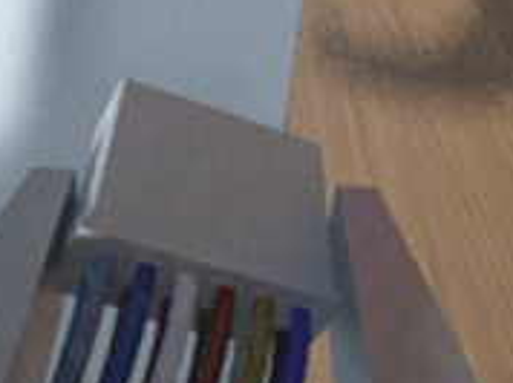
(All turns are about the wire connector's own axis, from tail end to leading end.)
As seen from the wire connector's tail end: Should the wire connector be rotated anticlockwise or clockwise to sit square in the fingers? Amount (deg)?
20° anticlockwise

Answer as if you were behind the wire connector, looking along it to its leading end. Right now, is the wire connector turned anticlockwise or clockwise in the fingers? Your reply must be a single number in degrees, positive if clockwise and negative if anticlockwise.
20

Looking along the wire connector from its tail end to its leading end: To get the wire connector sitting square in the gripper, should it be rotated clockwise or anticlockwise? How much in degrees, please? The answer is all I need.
20° anticlockwise

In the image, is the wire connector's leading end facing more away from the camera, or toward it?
away
